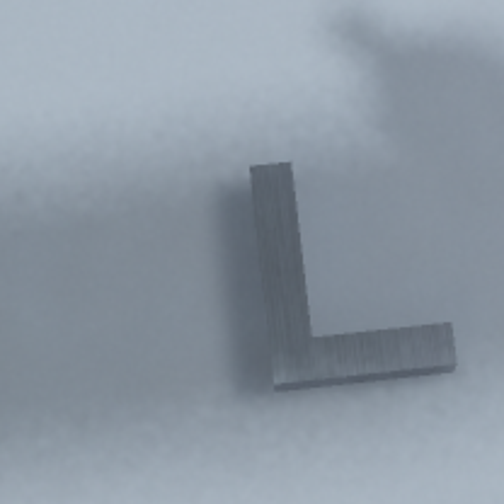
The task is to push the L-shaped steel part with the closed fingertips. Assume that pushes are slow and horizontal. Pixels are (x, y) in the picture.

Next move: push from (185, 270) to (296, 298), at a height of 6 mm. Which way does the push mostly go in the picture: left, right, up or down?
right

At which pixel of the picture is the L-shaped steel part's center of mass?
(321, 306)

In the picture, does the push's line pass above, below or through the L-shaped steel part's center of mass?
Through it

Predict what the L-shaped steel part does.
It slides along with almost no turn.
